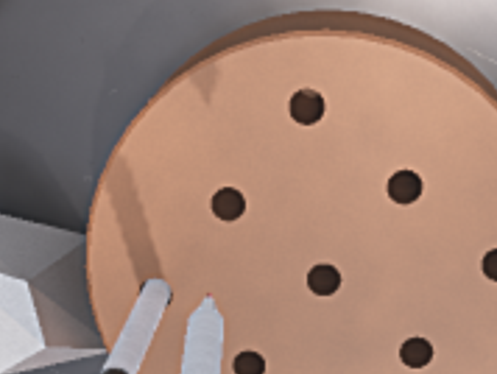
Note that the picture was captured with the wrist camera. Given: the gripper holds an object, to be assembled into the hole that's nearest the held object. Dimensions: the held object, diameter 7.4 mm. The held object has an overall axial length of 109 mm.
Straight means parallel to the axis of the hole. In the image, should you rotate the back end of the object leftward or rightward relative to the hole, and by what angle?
Leftward, 5°

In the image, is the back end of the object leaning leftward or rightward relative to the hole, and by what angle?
Rightward, 5°

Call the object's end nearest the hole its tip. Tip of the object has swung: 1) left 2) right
1

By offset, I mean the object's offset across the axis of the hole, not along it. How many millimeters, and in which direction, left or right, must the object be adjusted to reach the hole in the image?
3.1 mm, left

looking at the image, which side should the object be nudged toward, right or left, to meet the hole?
left

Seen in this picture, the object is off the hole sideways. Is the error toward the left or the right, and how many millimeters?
Toward the right, 3.1 mm

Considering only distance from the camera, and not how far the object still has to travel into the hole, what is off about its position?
It is too far from the camera

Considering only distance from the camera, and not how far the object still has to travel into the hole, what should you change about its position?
Move it closer to the camera

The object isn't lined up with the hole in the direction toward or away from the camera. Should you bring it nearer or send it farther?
Nearer
